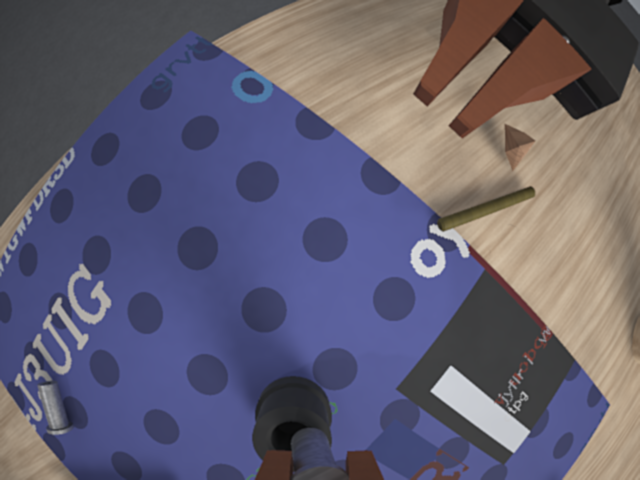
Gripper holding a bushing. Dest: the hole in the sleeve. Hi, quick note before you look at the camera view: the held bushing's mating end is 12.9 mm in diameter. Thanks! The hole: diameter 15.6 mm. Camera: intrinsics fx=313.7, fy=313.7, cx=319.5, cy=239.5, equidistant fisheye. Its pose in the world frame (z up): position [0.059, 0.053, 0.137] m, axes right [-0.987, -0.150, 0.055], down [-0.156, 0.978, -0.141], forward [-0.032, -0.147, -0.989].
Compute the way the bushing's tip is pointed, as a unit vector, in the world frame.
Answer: [0.09, -0.03, -1.00]

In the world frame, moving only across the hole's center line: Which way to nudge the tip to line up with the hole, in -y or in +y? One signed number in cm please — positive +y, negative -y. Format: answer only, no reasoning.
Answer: 0.19

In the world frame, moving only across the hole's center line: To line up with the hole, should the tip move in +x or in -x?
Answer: +x

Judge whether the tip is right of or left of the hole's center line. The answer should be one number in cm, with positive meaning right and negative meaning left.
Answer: 0.63

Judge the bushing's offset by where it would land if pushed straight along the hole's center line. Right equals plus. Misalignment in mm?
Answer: 6.3 mm

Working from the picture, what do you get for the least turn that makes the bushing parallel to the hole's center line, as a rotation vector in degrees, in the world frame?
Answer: [2, 5, 0]

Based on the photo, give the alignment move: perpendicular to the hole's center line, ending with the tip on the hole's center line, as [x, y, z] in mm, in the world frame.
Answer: [6.1, 1.9, 0.0]

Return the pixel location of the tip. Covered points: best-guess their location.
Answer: (309, 442)

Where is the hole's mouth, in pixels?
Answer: (291, 441)

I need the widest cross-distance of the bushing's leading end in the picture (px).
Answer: 37 px

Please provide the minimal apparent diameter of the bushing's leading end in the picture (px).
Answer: 29 px

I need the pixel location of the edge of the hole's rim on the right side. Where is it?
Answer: (313, 441)

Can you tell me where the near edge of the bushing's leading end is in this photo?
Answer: (309, 427)

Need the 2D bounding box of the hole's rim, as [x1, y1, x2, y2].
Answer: [270, 423, 313, 458]

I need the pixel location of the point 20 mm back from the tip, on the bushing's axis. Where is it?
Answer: (316, 475)

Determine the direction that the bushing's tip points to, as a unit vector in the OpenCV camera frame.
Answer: [-0.14, 0.10, 0.99]

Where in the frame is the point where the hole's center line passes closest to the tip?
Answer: (291, 445)

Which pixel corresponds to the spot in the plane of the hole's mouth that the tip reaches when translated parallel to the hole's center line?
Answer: (309, 439)
